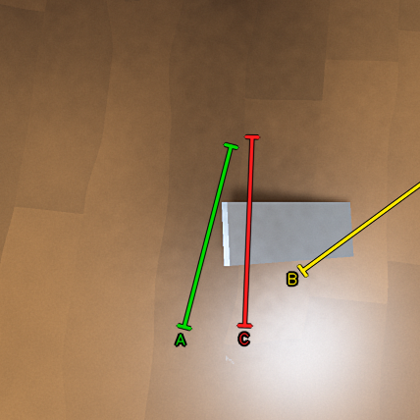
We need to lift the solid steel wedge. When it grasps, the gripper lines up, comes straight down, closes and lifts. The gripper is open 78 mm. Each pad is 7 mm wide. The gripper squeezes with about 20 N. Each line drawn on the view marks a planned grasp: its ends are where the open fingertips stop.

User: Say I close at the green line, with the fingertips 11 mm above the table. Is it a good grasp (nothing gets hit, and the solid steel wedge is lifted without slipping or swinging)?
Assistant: No.
